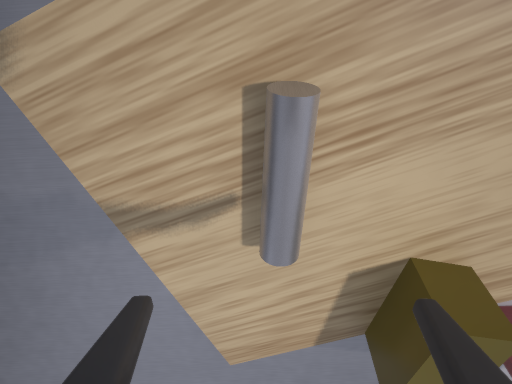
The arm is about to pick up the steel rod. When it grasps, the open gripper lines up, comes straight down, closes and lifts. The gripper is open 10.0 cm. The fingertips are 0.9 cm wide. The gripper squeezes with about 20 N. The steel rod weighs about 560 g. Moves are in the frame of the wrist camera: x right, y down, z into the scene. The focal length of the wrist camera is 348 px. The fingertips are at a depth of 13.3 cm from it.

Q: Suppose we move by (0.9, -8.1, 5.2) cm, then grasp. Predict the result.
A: It slips out of the fingers as they lift.

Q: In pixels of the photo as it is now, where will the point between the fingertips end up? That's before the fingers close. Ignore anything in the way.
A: (291, 121)

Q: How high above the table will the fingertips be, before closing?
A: 2.0 cm

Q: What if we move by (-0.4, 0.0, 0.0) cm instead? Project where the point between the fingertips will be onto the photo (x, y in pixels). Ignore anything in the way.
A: (273, 303)

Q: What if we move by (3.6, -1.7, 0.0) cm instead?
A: (375, 258)

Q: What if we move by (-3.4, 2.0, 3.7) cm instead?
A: (207, 320)
